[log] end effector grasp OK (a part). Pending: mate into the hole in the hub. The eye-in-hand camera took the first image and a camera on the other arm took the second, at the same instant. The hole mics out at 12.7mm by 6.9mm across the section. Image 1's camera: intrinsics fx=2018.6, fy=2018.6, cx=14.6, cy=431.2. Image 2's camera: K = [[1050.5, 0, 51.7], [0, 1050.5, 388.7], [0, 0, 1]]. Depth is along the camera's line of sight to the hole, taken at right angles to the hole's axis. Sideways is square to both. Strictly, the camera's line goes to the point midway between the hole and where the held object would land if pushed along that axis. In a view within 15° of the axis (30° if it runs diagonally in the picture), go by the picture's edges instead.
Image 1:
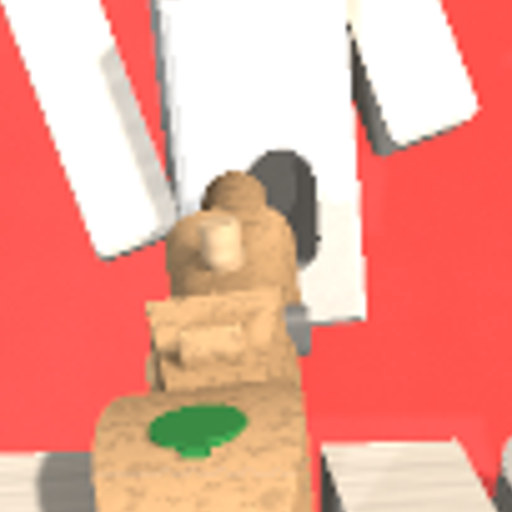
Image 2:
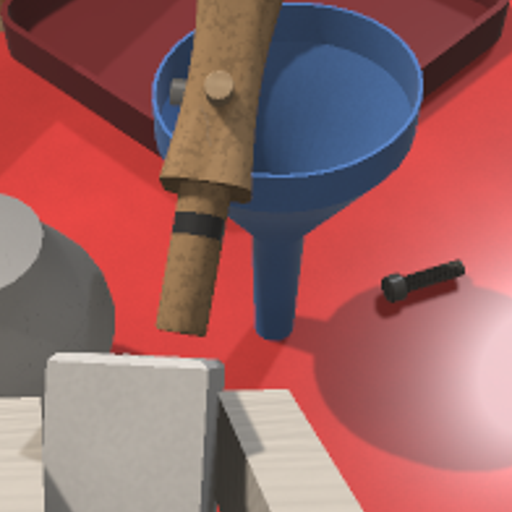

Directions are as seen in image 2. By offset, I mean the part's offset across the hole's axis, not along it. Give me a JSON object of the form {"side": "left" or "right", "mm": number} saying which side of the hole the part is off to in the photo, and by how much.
{"side": "right", "mm": 4.7}

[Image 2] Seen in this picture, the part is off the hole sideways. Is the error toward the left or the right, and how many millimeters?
Toward the right, 4.7 mm

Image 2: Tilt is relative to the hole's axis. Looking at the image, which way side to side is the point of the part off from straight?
Left

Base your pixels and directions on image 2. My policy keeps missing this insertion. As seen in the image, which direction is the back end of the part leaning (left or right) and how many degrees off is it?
Right, 7 degrees
